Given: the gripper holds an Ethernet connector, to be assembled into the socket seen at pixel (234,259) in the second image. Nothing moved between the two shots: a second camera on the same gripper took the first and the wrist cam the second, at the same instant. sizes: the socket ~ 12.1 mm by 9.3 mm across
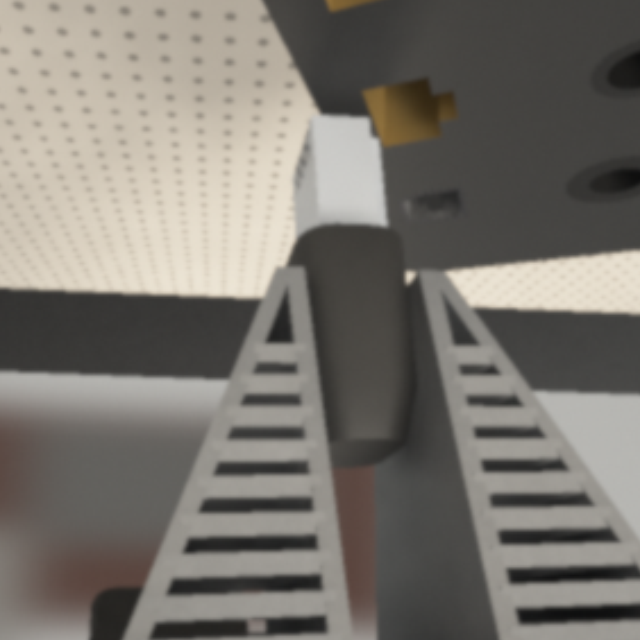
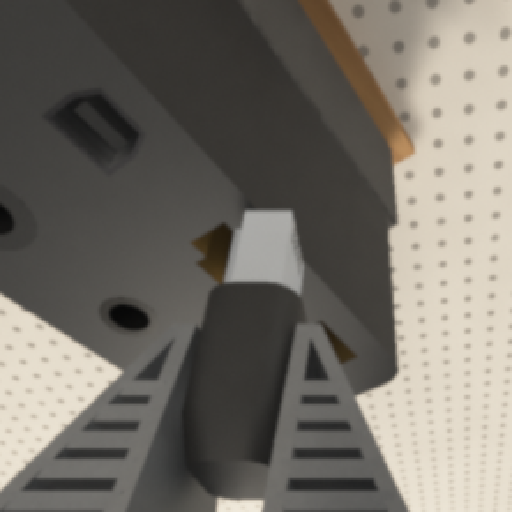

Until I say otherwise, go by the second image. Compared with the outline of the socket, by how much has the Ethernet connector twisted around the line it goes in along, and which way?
Clockwise, 30°.
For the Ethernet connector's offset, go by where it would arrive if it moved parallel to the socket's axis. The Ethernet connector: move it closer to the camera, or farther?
Farther
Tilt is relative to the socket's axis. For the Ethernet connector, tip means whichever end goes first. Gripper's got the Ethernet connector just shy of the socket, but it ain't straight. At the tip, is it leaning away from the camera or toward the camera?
Toward
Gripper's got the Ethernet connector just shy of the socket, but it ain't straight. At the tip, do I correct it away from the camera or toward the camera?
Away
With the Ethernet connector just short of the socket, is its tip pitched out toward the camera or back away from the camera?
Out toward the camera
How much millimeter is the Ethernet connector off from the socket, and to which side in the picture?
6 mm to the right
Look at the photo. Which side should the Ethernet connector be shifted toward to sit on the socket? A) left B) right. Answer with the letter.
A
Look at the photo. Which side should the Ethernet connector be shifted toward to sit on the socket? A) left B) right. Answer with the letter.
A
